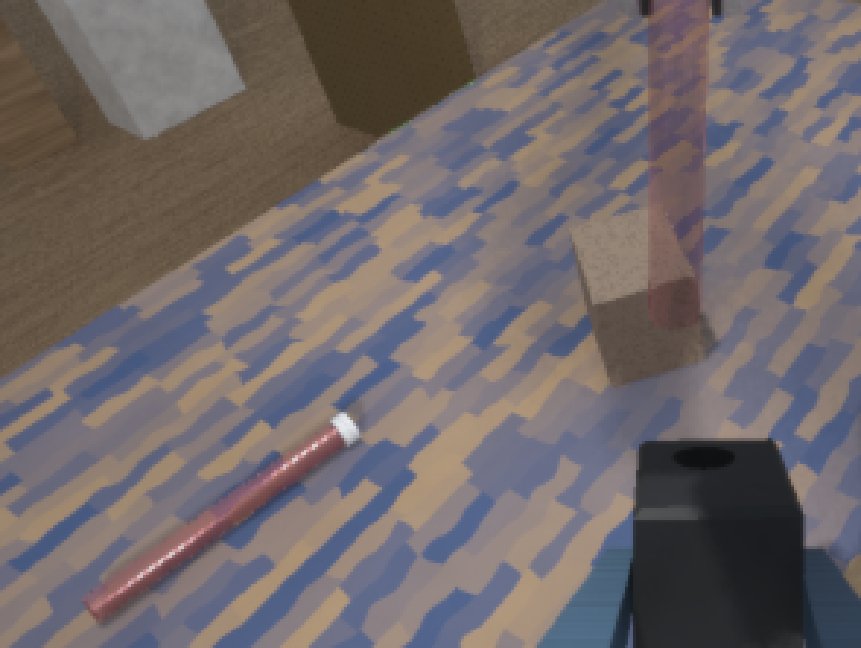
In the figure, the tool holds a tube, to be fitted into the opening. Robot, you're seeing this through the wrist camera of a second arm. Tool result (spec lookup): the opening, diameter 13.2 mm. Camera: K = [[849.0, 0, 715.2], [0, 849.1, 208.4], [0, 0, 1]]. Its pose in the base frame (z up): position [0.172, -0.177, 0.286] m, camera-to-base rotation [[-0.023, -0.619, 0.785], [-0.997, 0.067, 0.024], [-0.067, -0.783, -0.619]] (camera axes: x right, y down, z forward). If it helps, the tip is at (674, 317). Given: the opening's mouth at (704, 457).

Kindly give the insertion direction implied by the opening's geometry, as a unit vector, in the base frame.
[-0.56, 0.07, -0.83]
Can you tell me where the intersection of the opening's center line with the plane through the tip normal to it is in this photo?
(704, 315)
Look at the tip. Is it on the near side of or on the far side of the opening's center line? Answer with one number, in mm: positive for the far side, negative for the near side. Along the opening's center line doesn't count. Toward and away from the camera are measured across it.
-2.0
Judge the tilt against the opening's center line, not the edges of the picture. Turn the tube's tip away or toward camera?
toward
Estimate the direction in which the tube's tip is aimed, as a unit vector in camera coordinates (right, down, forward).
[-0.03, 0.94, 0.35]
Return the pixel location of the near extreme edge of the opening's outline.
(704, 469)
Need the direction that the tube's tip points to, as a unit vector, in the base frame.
[-0.30, 0.10, -0.95]
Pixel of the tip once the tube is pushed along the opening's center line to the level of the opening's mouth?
(674, 460)
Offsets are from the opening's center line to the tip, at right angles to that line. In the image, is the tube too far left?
Yes
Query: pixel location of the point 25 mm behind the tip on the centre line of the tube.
(676, 204)
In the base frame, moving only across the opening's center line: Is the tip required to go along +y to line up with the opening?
no
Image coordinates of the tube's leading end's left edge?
(651, 317)
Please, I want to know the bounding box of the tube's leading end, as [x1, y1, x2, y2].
[651, 307, 698, 329]
